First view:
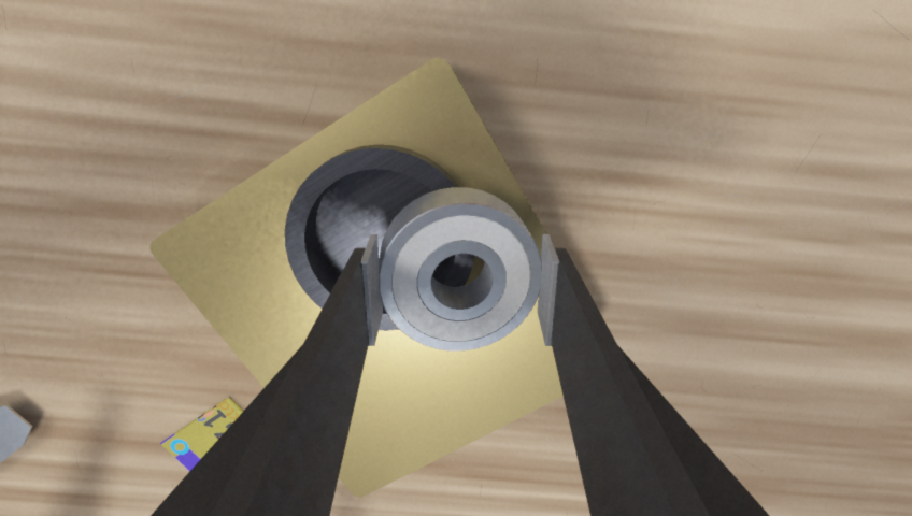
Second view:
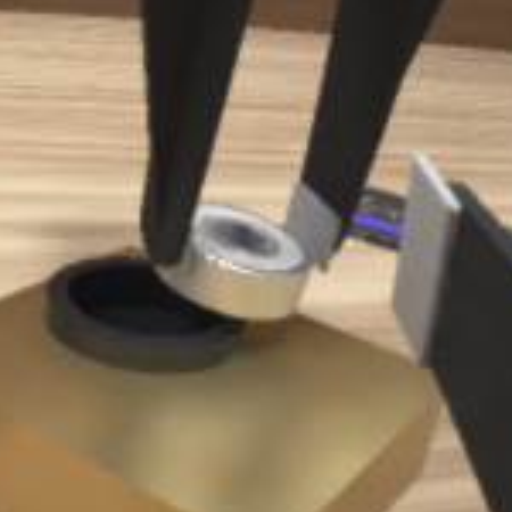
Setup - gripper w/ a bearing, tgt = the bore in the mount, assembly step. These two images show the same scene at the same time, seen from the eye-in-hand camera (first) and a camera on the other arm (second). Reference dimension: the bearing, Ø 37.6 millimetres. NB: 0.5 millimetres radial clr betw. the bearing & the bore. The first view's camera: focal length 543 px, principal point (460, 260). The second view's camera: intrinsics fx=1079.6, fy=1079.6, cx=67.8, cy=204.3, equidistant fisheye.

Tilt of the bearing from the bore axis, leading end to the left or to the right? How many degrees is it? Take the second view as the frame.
left, 8.4°
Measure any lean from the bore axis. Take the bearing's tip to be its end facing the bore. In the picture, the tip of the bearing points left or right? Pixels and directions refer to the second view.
left
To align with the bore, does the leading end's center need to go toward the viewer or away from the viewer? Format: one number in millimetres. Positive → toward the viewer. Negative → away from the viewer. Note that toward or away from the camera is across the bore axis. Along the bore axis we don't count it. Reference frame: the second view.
7.4
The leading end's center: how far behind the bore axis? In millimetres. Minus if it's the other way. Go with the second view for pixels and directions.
7.4
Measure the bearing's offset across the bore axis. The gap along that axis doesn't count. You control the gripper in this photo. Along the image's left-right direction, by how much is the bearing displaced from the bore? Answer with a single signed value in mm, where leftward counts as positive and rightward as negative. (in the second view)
-18.0 mm
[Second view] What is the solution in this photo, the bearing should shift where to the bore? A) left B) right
A
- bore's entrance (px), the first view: (380, 244)
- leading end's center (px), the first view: (456, 260)
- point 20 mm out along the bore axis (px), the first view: (367, 272)
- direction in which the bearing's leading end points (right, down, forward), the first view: [-0.12, -0.41, 0.91]
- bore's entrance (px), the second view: (146, 298)
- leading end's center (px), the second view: (226, 278)
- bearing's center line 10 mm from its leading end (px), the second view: (238, 242)
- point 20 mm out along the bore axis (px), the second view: (158, 221)
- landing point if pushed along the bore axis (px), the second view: (222, 298)
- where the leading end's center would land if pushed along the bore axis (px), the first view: (456, 253)
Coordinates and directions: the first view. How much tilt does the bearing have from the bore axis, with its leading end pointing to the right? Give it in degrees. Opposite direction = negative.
-7.8
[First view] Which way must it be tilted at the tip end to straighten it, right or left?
right
